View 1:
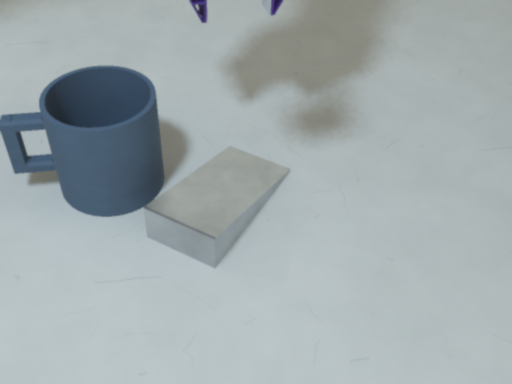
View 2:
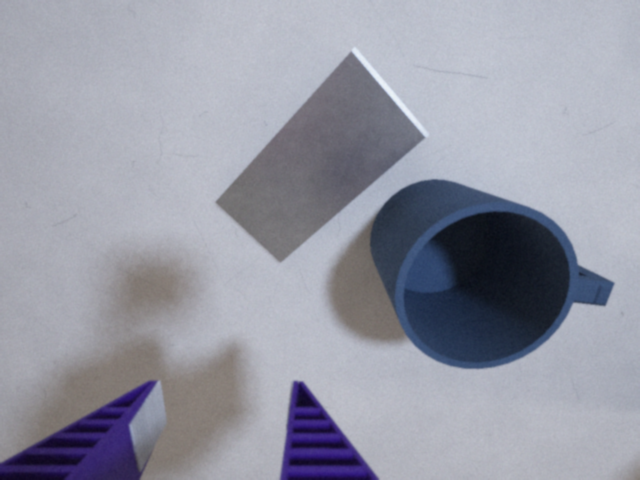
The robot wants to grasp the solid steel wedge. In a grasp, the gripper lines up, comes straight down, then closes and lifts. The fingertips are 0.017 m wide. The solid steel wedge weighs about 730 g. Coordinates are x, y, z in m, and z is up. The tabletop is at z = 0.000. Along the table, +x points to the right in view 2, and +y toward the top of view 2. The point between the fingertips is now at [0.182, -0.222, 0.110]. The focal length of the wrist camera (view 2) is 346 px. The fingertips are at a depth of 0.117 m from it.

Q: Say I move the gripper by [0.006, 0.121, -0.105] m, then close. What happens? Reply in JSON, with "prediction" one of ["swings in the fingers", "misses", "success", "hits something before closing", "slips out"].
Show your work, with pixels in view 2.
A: Open fingertips: [231, 66] and [313, 66]
Their height above the table: 0.005 m
Way in: a finger hits the solid steel wedge at [325, 80].
Answer: {"prediction": "hits something before closing"}

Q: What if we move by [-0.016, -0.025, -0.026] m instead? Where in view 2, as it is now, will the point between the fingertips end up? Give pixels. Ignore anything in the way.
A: [209, 405]

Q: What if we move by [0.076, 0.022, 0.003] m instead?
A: [464, 351]
